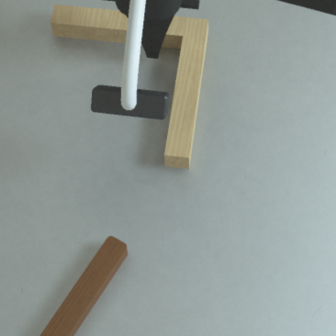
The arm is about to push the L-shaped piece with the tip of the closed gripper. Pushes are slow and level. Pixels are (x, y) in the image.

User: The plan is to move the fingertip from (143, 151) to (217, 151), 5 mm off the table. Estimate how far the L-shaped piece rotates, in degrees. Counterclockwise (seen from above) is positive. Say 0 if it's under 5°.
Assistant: 23
